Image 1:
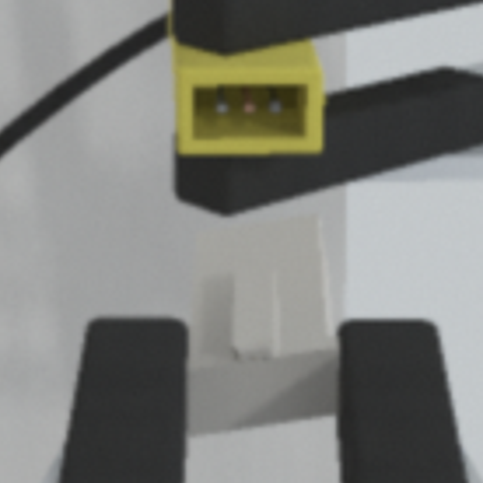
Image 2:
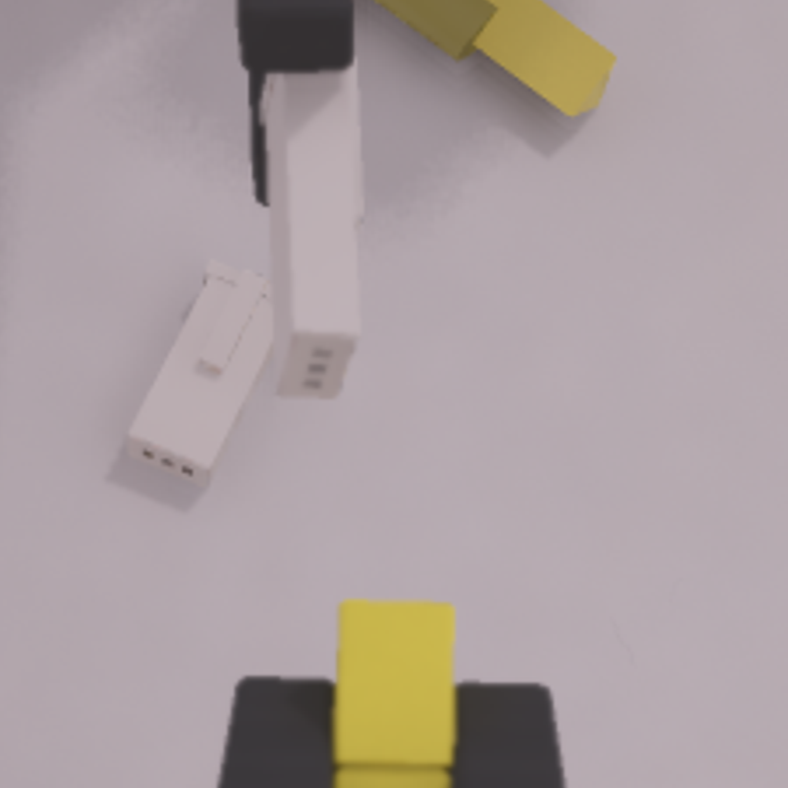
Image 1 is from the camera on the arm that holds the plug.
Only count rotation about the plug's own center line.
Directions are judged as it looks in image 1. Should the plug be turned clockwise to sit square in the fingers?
Yes
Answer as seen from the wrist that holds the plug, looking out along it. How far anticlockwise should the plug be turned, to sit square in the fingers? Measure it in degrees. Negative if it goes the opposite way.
-10
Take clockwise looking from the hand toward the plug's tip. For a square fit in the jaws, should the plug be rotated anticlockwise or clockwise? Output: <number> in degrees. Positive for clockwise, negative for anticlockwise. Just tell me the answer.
10
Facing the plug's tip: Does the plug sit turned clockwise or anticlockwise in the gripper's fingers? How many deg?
Clockwise, 10 degrees
